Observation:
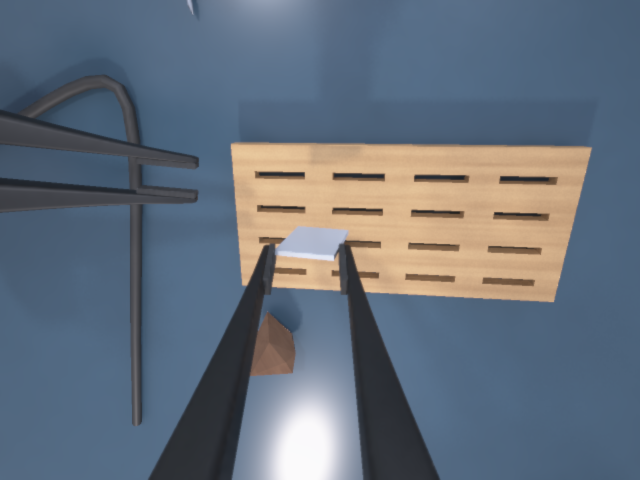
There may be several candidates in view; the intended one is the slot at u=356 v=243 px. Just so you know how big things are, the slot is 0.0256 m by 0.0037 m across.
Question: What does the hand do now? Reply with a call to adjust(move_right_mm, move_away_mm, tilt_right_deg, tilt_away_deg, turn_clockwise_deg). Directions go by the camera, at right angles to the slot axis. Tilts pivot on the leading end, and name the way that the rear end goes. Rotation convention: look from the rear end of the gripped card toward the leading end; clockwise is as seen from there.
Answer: adjust(17.3, 10.9, 8, -1, 0)
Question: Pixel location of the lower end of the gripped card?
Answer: (323, 230)
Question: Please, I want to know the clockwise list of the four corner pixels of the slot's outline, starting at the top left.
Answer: (331, 239), (381, 241), (380, 248), (331, 246)
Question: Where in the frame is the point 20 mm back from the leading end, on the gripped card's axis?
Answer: (311, 244)
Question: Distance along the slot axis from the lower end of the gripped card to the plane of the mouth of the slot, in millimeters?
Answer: 19 mm
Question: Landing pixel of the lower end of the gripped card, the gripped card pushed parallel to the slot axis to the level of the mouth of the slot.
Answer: (326, 218)
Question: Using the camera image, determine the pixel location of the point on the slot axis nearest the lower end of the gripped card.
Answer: (355, 257)
